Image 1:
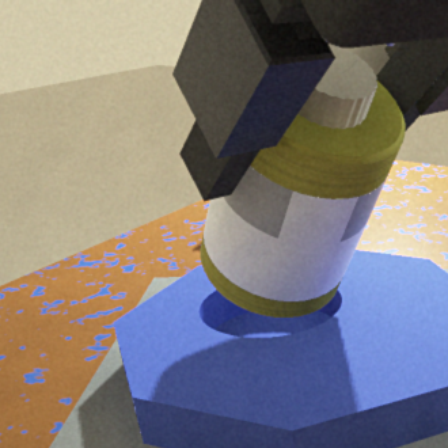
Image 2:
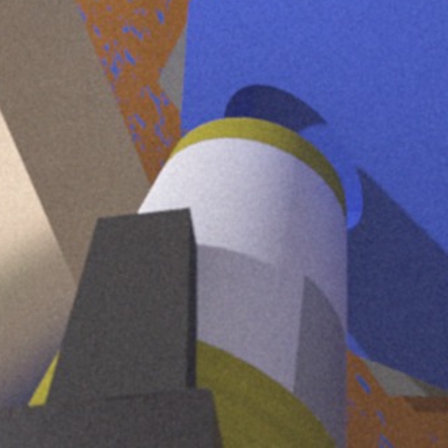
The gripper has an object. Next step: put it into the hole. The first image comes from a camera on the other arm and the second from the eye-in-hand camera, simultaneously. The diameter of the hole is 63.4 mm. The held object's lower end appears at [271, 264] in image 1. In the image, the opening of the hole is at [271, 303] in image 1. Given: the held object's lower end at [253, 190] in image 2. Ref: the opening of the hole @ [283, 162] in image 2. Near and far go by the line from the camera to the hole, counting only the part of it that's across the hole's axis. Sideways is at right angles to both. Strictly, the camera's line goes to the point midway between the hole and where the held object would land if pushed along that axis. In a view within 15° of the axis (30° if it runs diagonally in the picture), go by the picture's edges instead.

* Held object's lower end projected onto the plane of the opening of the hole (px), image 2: [287, 162]
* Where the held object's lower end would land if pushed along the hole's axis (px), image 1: [276, 303]
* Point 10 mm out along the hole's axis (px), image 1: [269, 283]
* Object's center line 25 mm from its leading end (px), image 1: [284, 225]
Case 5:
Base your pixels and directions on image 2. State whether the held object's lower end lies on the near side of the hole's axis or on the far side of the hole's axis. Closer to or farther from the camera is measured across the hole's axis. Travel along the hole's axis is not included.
Near side
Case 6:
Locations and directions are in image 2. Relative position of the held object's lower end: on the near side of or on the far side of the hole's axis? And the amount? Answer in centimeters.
0.2 cm to the near side
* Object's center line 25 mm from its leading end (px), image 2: [237, 249]
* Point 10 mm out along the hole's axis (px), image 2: [266, 176]
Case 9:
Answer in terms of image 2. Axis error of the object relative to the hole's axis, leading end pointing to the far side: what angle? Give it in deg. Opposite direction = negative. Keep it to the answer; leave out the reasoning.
21
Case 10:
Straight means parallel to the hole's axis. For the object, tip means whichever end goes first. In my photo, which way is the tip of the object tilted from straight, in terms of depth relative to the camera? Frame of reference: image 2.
Away from the camera
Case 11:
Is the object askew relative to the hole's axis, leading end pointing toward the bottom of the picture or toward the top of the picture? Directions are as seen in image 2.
Up
